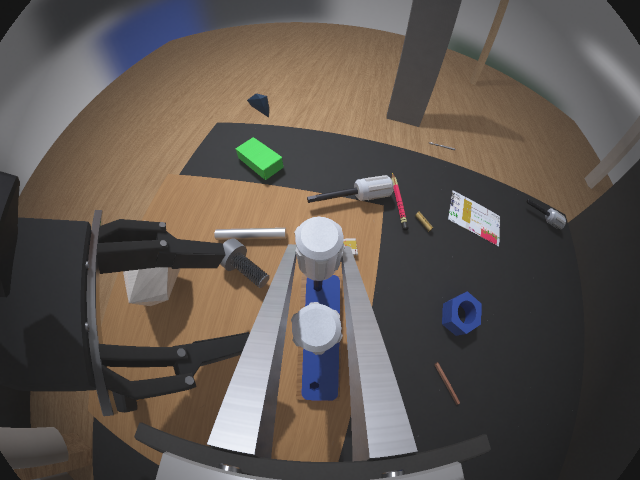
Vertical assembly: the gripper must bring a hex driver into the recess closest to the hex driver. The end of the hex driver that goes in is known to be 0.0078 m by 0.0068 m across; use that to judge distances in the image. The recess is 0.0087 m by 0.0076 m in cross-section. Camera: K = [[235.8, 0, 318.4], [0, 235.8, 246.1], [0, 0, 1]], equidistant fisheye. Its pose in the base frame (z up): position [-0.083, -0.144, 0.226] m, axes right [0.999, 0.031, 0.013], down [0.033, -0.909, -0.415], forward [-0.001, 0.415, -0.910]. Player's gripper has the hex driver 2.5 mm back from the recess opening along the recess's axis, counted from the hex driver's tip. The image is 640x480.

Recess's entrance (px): (317, 286)
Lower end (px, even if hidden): (317, 286)
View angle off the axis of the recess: 15 degrees
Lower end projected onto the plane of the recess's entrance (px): (317, 286)
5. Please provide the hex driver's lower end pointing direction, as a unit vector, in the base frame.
[0.00, 0.00, -1.00]
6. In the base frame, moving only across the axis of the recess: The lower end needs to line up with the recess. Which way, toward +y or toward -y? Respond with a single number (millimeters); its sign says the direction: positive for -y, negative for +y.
-0.1
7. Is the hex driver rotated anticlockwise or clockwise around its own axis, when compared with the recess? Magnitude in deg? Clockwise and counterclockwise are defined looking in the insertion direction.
Can't tell exactly from this view: probably between 19 degrees clockwise and 10 degrees anticlockwise. I'd look again from closer, or from another side.
